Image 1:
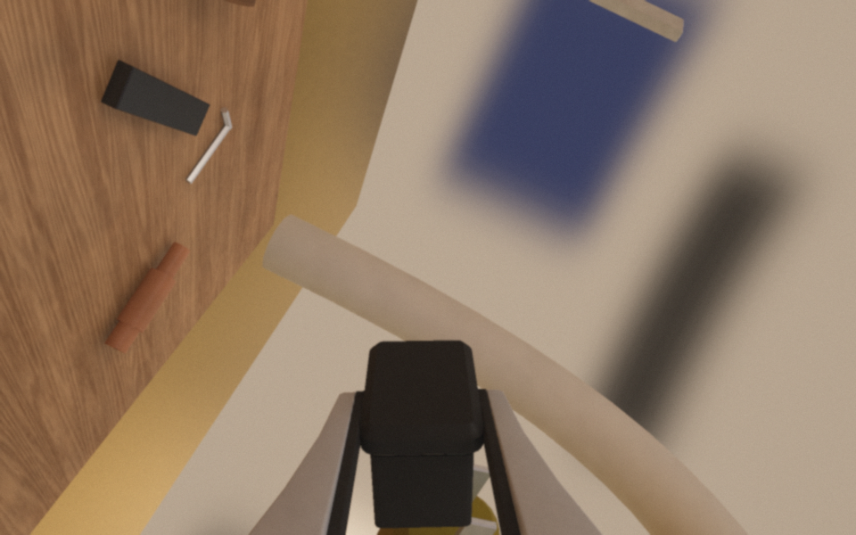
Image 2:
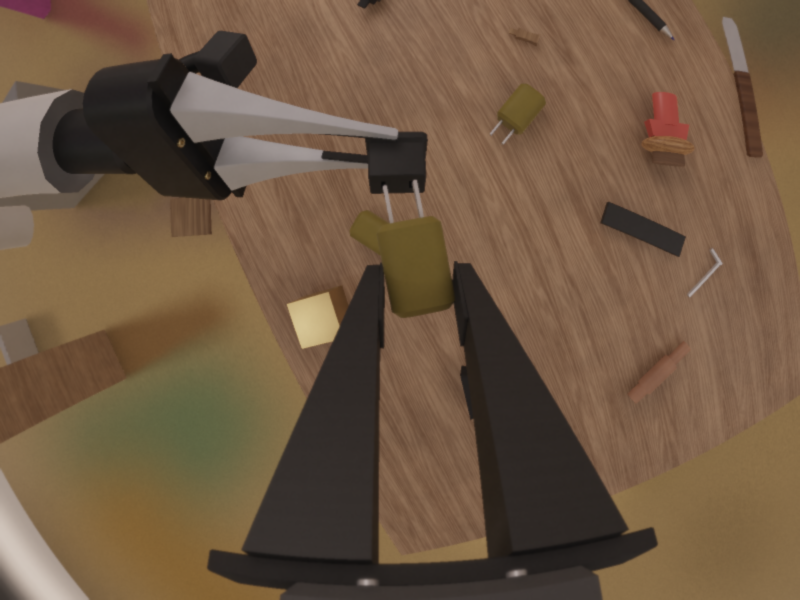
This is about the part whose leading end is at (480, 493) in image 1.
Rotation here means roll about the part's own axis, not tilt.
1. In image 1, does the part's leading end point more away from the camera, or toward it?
toward

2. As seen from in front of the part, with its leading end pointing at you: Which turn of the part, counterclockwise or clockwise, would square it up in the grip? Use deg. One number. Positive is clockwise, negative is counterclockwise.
+2
